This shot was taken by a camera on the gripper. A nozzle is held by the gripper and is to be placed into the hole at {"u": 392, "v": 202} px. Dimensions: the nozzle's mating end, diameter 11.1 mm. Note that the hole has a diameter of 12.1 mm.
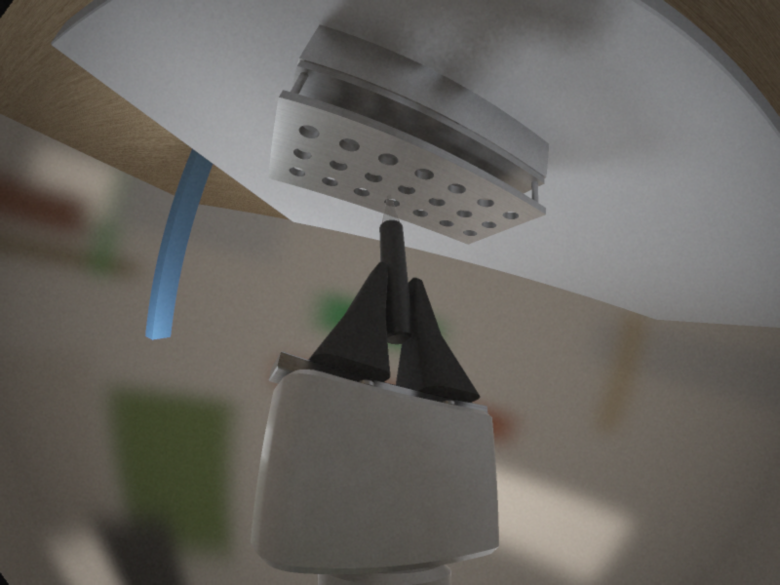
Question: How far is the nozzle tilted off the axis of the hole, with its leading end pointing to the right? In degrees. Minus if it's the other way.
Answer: -10
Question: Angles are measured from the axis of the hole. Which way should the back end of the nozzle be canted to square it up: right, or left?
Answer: It should be canted left.
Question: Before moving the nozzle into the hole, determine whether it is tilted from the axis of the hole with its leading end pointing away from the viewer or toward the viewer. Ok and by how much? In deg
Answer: 21° away
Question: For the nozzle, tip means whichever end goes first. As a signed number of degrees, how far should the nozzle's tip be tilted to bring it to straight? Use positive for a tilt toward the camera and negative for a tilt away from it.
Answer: +21°
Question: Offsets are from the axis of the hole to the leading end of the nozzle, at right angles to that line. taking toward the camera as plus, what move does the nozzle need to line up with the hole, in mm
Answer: -38.7 mm
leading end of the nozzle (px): (389, 195)
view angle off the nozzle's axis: 40°
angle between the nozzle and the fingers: 10°
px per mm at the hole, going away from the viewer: 0.6
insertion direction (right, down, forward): [0.16, -0.97, 0.19]
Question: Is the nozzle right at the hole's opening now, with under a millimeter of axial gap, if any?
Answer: no
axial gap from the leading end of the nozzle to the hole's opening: 0.0159 m
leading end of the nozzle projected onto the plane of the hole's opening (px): (393, 174)
